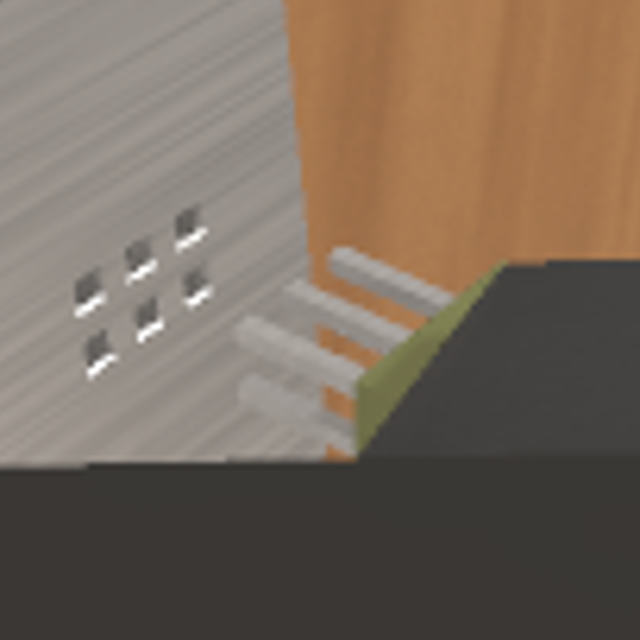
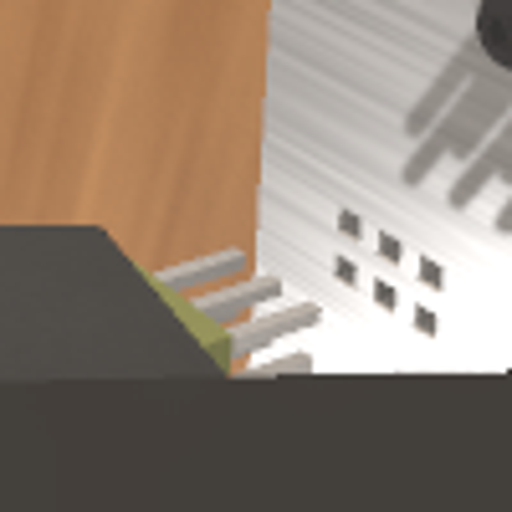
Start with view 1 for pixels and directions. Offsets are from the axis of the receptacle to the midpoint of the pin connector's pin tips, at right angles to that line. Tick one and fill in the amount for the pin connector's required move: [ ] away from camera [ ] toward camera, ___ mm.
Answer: Toward camera, 1.1 mm
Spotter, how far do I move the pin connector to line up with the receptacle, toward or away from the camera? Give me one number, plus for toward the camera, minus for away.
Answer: +1.1 mm
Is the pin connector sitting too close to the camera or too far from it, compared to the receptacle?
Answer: Too far
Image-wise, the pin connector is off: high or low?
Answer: High
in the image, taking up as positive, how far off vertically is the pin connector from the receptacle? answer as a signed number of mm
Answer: +1.1 mm
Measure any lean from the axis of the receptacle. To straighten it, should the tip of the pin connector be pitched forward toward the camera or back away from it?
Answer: The tip should be pitched back away from the camera.
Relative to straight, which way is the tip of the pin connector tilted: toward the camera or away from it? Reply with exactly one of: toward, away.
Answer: toward
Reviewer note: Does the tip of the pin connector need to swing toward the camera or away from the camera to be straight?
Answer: The tip needs to swing 5° away from the camera.
